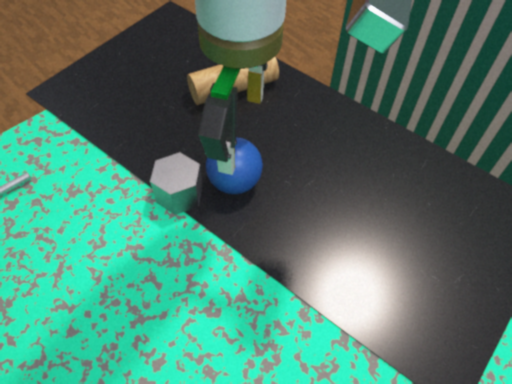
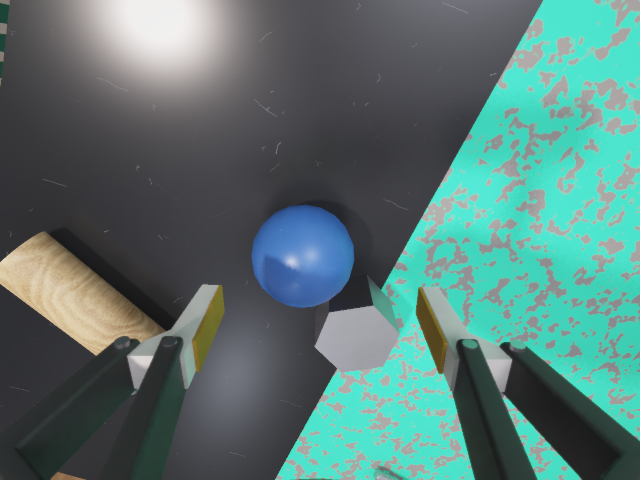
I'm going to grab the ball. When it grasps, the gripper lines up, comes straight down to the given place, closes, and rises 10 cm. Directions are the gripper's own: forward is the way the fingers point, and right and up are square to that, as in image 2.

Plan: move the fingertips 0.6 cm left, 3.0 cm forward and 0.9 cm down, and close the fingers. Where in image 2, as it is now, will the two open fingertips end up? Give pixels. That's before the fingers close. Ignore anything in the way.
(226, 282) and (388, 284)

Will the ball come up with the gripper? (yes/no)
no

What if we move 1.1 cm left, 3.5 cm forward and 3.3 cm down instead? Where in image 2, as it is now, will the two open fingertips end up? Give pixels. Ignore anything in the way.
(223, 317) and (374, 318)

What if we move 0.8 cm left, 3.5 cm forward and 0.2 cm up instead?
(224, 258) and (386, 260)

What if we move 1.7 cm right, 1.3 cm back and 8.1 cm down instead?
(267, 463) and (440, 464)

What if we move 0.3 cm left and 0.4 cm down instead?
(216, 306) and (407, 308)

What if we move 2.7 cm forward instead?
(236, 269) and (404, 270)

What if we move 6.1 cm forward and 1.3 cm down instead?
(249, 263) and (391, 264)

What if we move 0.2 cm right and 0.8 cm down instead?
(231, 315) and (420, 316)

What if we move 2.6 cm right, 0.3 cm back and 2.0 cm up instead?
(283, 259) and (489, 261)
